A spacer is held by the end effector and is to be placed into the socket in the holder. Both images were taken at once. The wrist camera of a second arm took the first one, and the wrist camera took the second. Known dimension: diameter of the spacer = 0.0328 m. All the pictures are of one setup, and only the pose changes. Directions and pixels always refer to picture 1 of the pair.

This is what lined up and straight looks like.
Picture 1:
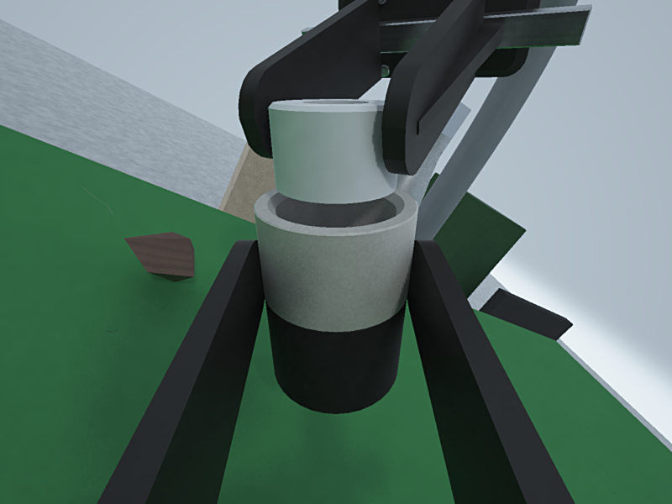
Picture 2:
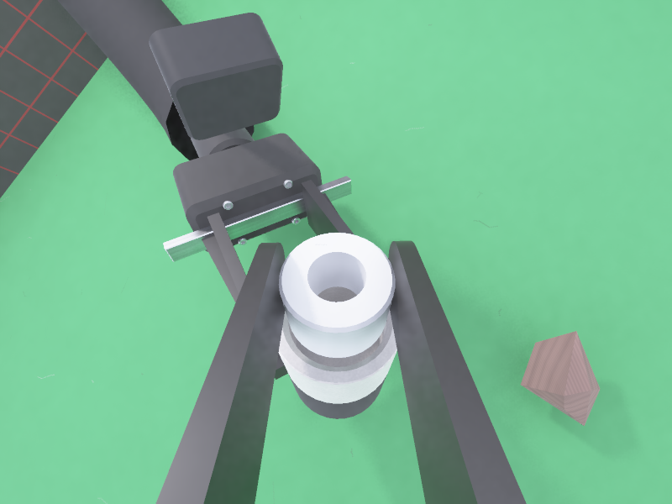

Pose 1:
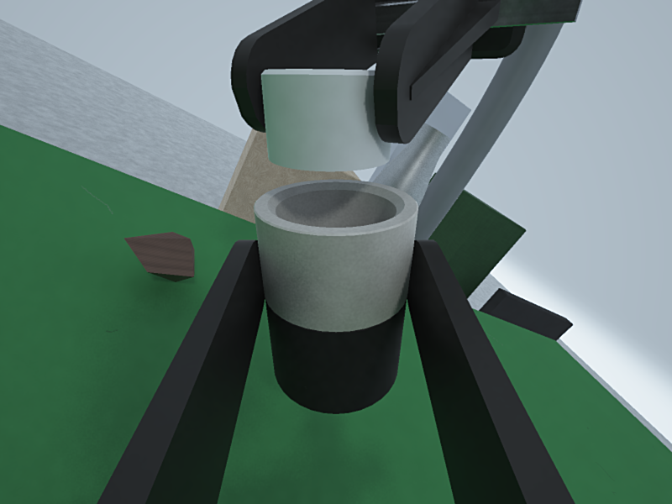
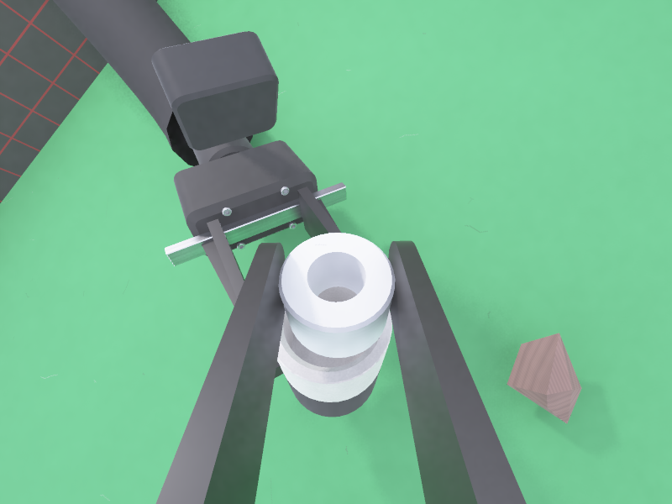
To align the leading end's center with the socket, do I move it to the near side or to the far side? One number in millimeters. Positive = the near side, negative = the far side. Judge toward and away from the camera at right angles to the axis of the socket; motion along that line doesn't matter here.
3
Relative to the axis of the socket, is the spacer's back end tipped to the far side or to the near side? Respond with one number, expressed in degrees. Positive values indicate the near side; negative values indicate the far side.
0
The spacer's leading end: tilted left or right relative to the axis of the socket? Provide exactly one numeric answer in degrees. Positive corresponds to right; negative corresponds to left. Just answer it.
-1
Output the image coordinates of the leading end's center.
[329, 156]
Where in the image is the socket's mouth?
[335, 200]
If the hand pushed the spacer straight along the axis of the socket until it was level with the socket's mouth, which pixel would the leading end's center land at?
[329, 197]

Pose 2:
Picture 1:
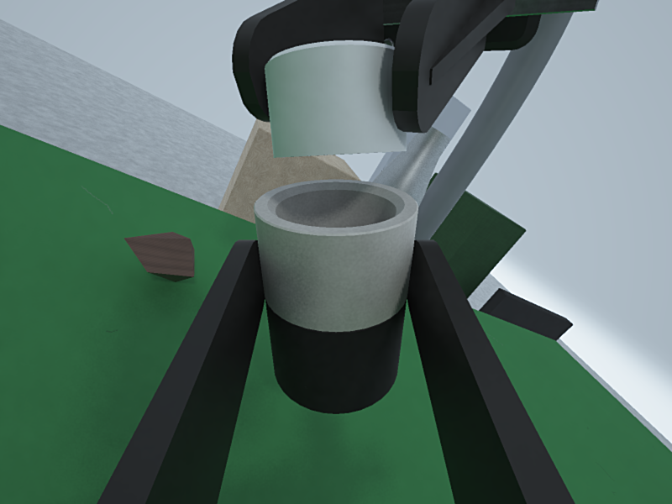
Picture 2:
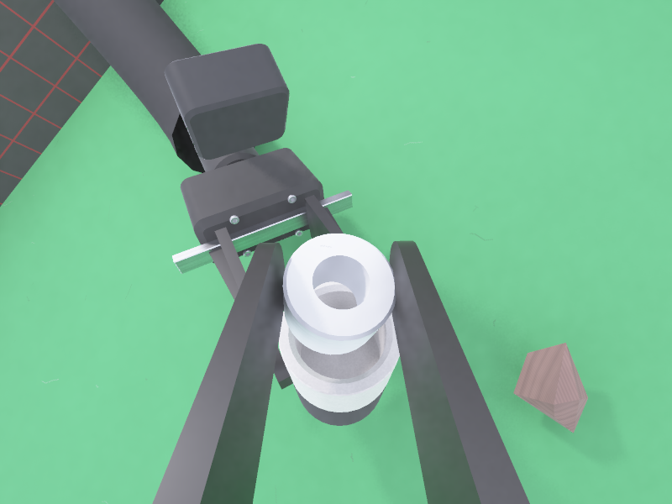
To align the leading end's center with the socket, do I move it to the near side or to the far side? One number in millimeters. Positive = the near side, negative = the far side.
-4
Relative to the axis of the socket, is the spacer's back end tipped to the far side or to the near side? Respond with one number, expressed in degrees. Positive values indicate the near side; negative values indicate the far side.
-11
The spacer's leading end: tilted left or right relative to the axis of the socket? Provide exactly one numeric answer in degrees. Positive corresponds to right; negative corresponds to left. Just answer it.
3
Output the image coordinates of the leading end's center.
[339, 154]
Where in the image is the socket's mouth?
[335, 200]
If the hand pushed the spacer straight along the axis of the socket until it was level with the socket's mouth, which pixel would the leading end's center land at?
[339, 205]

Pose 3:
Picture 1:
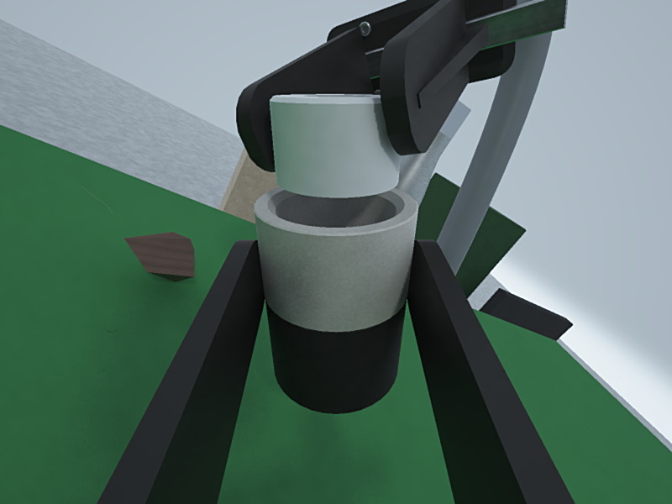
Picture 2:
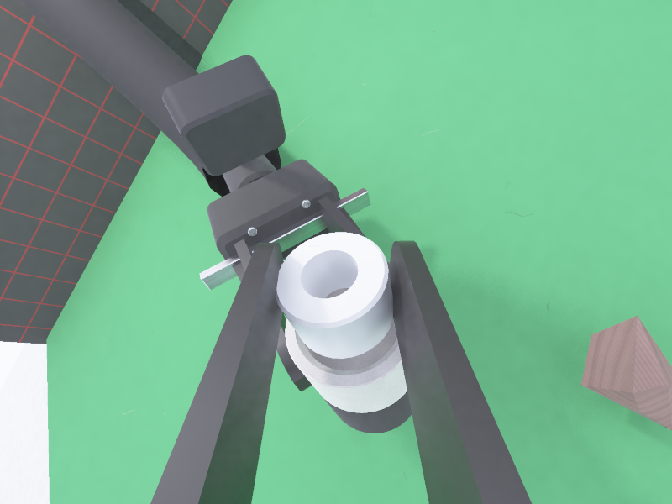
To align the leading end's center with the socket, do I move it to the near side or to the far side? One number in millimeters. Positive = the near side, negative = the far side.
0
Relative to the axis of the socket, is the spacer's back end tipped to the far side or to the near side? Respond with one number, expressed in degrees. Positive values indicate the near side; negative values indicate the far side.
0
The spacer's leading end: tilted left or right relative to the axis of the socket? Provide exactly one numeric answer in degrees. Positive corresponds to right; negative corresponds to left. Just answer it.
0
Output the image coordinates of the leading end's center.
[337, 179]
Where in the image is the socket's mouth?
[335, 200]
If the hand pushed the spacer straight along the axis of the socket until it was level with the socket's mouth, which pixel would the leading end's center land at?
[337, 200]
